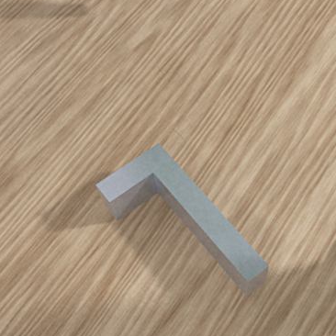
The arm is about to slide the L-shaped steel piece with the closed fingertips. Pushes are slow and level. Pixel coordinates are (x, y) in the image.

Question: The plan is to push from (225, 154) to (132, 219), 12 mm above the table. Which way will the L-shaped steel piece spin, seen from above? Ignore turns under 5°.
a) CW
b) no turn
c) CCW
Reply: c
